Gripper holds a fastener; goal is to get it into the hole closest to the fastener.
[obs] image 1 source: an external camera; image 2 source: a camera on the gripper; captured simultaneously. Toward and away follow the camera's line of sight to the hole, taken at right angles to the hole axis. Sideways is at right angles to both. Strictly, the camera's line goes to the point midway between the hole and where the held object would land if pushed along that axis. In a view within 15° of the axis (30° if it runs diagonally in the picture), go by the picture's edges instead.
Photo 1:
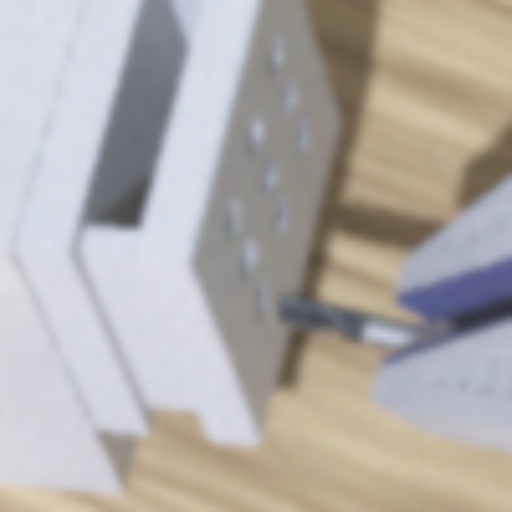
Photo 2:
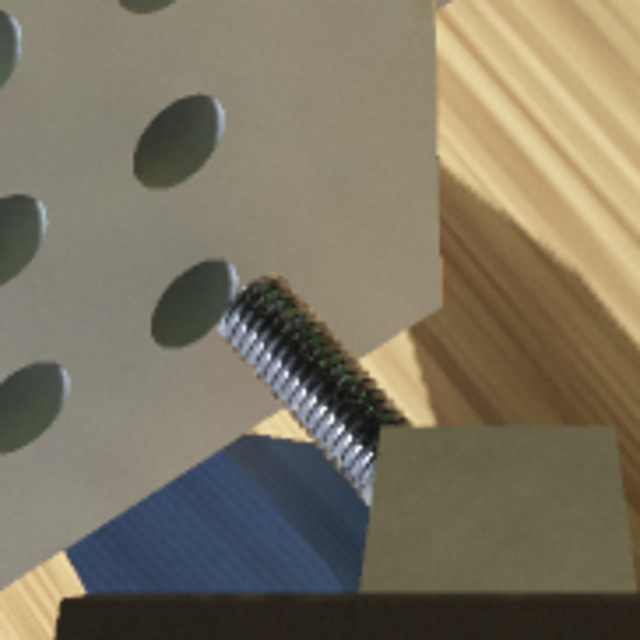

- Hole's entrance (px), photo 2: x=194, y=304

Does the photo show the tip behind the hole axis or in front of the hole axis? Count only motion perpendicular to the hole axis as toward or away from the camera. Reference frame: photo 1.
Behind

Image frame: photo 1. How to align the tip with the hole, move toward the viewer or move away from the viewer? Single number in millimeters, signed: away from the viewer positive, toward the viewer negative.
-1.8
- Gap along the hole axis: 1.8 mm
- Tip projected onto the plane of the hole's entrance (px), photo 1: x=264, y=305
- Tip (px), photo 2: x=251, y=305
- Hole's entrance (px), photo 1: x=261, y=298

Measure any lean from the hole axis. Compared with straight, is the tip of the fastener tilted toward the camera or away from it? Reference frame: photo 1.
The tip is tilted 4° away from the camera.

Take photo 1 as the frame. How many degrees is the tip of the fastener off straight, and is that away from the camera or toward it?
4°, away from the camera

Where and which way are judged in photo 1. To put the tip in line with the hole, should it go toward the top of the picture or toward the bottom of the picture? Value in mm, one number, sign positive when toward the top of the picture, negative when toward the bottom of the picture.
+0.8

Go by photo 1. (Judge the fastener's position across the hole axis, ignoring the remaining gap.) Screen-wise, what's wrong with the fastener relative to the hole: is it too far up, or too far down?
It's too far down on the screen.
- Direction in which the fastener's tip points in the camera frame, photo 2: [-0.64, -0.55, 0.54]
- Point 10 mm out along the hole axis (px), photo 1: x=347, y=307
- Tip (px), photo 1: x=279, y=307
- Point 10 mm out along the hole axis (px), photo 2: x=323, y=432

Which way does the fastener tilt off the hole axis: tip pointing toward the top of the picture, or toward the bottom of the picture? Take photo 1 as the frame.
Up

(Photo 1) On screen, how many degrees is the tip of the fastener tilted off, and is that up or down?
7°, up
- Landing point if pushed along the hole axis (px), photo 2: x=228, y=282
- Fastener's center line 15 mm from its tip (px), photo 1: x=403, y=336
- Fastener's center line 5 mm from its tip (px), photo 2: x=315, y=378
